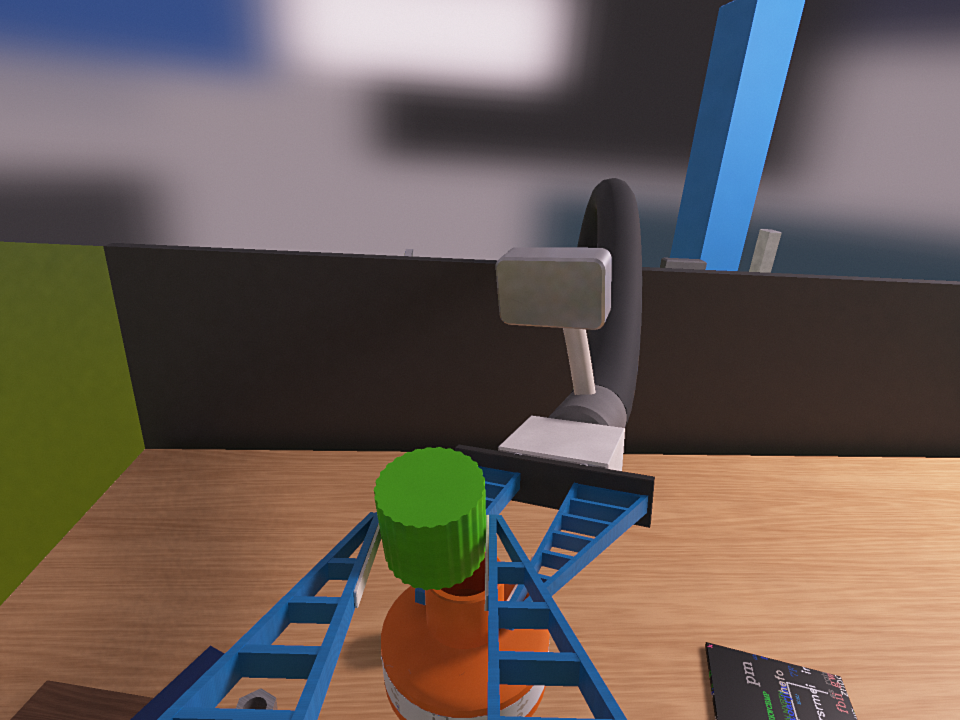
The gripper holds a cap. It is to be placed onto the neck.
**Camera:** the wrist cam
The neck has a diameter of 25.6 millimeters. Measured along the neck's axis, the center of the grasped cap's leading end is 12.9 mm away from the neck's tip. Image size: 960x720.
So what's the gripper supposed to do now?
Swing the cap's tail end 9.5° to the far side, pivoting on its leading end. Shift the cap 0.0086 m right and 0.0023 m to the far side. Then push it straight on.
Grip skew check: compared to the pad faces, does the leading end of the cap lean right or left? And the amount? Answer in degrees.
1.7° right
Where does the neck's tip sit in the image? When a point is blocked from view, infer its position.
[464, 570]
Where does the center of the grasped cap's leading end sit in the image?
[435, 545]
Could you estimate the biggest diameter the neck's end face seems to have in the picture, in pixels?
77
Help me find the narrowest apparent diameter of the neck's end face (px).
57
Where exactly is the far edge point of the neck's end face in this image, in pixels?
[462, 544]
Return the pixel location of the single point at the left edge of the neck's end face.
[425, 572]
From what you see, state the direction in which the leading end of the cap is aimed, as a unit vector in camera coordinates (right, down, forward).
[0.02, 0.85, 0.53]
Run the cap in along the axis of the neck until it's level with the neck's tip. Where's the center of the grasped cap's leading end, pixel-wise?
[437, 577]
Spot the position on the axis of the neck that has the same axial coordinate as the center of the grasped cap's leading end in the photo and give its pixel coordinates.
[463, 538]
